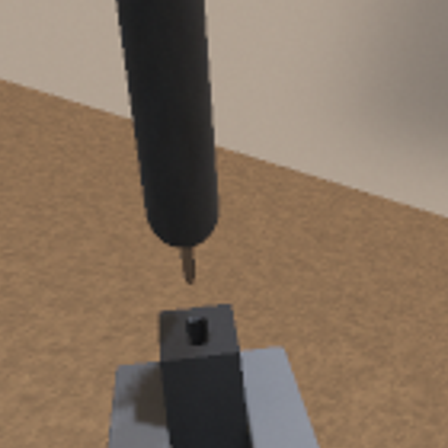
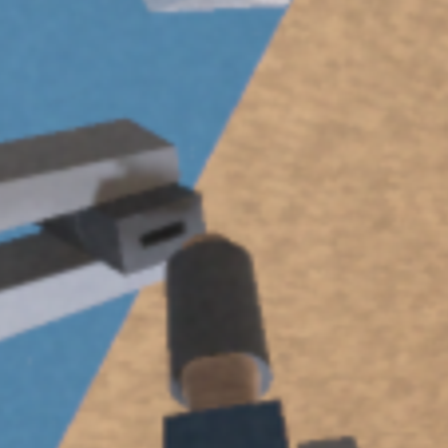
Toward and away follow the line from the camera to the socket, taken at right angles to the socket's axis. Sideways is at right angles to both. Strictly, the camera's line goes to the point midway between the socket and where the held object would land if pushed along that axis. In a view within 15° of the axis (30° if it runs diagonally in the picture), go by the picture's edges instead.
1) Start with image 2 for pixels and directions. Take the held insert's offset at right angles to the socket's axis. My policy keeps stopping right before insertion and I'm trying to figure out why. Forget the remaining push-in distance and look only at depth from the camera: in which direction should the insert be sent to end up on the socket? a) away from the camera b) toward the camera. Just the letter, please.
b

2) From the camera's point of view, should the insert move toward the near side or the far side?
Toward the near side.

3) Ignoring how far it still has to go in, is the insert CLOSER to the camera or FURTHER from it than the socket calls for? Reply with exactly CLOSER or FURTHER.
FURTHER

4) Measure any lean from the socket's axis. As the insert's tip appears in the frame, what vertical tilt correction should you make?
Tip tilted down

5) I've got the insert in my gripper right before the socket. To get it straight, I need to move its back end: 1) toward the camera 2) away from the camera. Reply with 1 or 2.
2

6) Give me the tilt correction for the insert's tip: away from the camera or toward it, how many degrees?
Toward the camera, 23°

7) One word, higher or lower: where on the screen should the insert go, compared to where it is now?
lower

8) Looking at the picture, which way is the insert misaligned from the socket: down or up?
Up

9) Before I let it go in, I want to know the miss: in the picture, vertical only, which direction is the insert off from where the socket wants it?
Up
